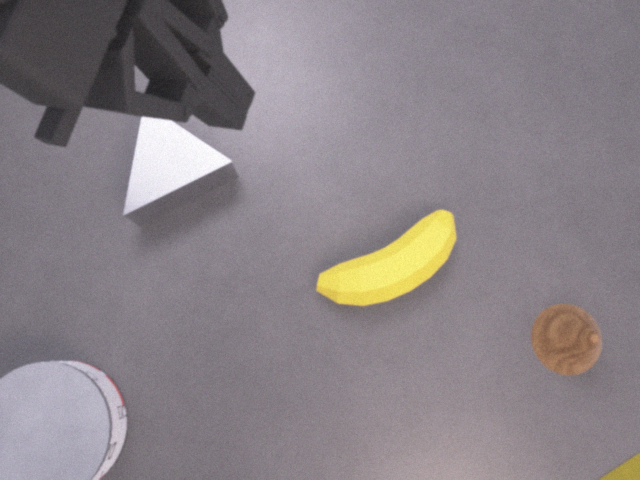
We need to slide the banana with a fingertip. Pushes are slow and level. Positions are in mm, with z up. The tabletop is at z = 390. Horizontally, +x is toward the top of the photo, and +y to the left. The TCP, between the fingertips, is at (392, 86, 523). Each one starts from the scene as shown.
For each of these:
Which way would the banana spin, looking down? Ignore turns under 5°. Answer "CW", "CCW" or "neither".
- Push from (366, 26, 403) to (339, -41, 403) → CW
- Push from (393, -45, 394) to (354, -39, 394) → CW
